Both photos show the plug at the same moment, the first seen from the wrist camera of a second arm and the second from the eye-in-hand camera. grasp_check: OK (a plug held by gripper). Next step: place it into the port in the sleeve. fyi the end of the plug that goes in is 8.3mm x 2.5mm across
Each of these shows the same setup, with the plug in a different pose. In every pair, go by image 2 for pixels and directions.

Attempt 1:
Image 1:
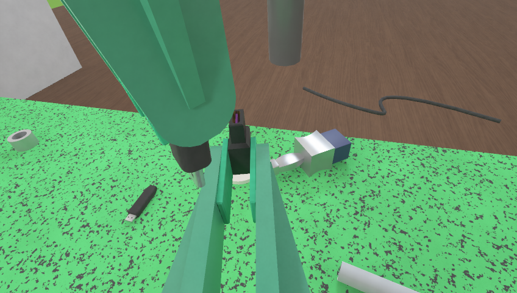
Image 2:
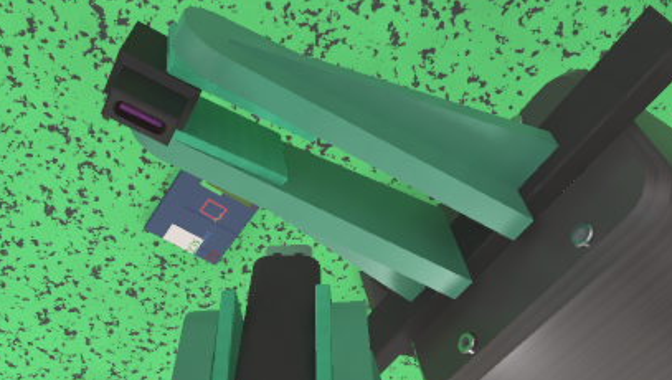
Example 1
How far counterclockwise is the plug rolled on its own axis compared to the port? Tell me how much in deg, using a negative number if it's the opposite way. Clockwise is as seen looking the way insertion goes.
31.3

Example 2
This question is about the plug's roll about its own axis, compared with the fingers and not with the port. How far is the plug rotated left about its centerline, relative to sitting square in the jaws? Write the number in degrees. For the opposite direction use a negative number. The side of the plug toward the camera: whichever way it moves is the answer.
-3.2

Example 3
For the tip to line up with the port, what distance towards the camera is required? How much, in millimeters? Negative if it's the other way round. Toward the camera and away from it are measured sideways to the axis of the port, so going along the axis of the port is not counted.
16.5

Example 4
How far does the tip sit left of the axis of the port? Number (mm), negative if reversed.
-28.2

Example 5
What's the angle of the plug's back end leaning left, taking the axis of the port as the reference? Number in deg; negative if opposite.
1.0

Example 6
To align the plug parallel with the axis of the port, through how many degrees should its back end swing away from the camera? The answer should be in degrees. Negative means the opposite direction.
3.6

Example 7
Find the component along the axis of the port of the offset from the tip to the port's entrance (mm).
1.2

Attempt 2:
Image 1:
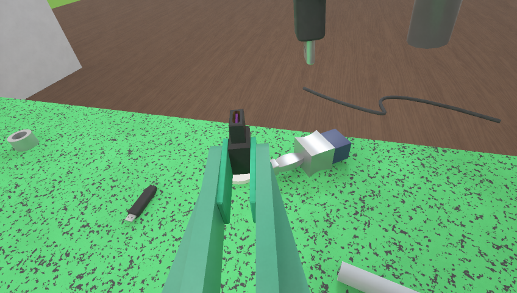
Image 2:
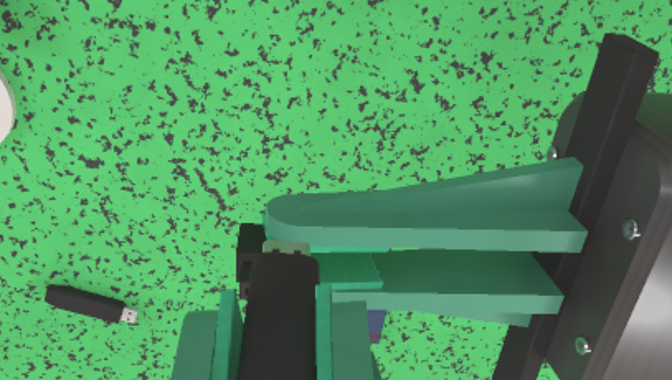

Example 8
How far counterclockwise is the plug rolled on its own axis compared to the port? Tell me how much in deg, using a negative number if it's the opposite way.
-2.7

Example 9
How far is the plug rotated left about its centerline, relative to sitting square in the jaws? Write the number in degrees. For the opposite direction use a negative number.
-10.8

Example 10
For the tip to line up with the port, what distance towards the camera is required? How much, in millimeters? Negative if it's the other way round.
-24.9

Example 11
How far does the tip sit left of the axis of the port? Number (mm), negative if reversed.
-3.7

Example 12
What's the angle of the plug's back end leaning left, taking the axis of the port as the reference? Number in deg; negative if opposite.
0.6

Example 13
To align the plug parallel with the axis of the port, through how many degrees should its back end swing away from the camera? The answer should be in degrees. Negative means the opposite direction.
-3.3

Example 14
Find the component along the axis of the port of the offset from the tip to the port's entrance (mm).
20.6

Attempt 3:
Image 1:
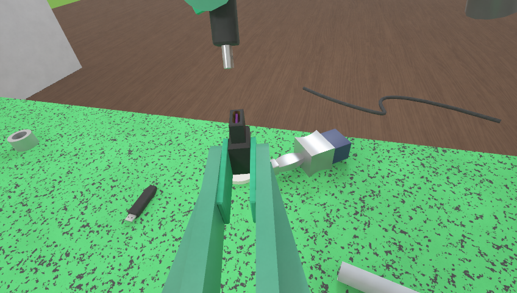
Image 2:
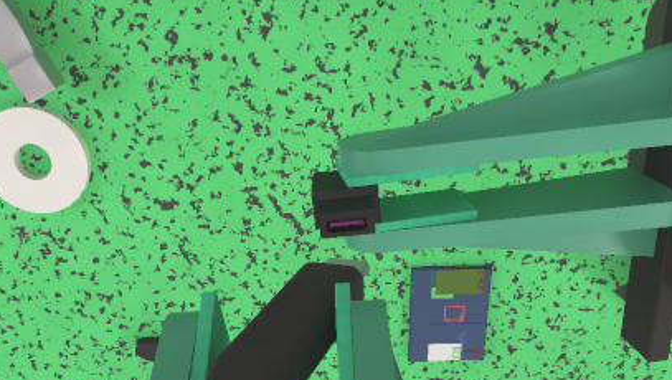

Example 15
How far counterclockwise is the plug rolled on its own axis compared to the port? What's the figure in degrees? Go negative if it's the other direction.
-2.4

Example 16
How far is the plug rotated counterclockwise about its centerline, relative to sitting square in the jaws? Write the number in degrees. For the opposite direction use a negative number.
-0.1

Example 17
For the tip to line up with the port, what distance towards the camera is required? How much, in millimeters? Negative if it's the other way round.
0.0

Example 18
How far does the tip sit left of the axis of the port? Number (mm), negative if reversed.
0.0

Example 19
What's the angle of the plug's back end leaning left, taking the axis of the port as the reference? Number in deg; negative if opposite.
21.0

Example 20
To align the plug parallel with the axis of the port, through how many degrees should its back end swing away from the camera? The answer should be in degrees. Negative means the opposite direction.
-0.6

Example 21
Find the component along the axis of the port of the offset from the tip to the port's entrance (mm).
18.2

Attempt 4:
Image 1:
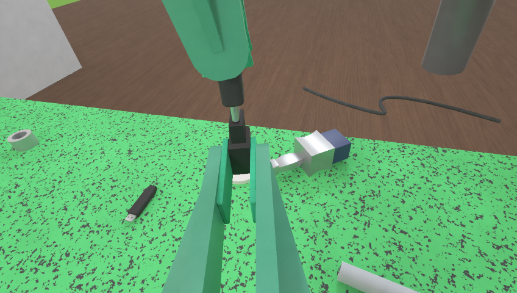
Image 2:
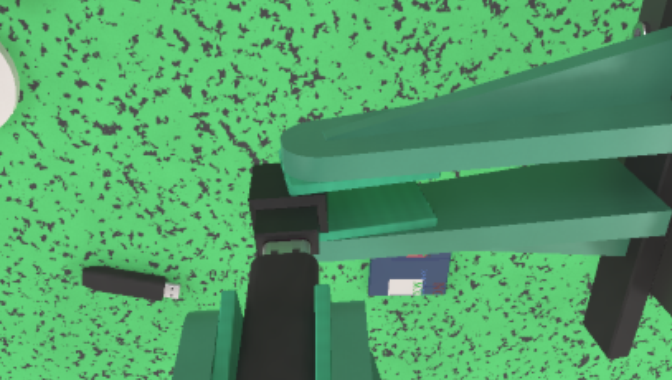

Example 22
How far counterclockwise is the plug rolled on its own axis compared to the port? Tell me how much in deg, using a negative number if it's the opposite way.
0.0

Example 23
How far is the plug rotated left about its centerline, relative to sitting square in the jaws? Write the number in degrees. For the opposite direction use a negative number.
0.0

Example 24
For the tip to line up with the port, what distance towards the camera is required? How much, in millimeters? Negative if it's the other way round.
0.0

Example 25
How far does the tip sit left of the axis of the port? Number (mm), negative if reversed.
0.0

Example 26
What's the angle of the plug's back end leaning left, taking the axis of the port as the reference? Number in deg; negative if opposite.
0.0

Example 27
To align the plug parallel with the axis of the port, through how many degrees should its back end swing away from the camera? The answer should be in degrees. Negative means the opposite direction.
0.0

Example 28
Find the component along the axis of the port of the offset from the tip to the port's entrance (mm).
0.1

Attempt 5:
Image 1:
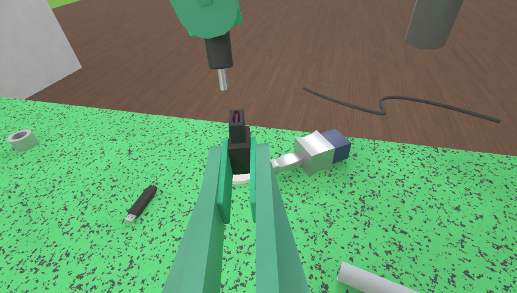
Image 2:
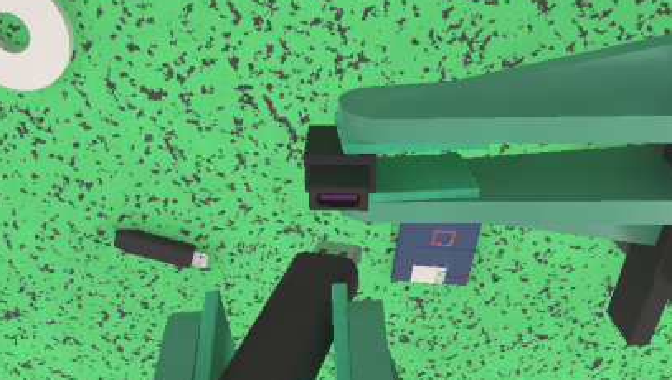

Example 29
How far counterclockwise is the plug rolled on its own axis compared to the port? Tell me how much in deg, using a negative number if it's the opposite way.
3.2

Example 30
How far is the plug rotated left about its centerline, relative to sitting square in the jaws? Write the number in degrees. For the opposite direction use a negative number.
-0.1

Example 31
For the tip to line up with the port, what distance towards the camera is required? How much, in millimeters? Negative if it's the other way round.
2.3

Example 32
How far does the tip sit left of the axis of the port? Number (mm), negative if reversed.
-0.9

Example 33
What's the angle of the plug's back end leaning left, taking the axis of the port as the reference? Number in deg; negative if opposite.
15.1

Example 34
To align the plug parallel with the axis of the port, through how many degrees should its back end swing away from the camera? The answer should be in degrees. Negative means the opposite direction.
-1.3

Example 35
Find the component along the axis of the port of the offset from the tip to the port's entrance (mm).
11.8

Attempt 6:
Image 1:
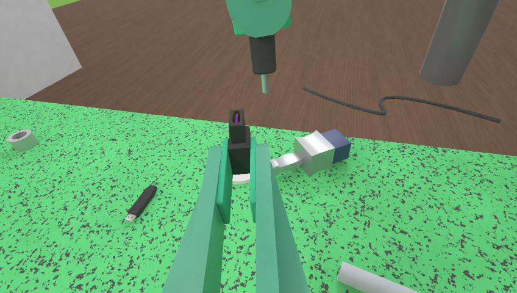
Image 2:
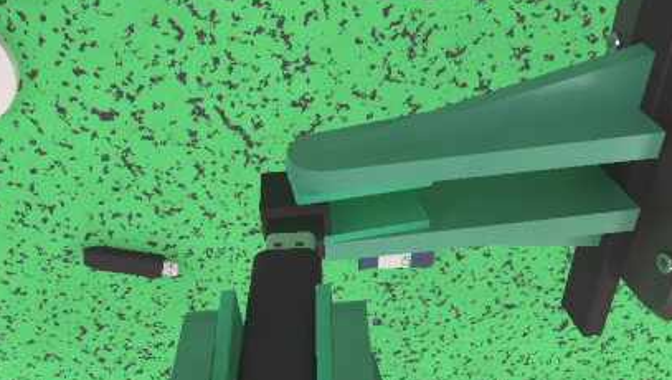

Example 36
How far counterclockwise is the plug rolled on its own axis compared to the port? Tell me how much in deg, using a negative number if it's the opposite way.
0.0

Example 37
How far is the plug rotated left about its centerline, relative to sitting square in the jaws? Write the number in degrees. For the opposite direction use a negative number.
0.0

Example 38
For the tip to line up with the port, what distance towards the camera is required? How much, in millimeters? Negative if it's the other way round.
-11.4

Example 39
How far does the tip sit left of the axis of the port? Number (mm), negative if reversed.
1.0

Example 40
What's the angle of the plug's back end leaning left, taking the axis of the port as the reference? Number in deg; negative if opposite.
3.1

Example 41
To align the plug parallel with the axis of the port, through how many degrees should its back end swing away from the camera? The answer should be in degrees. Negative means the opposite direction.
-1.7

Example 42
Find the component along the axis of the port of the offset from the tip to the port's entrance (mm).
10.2
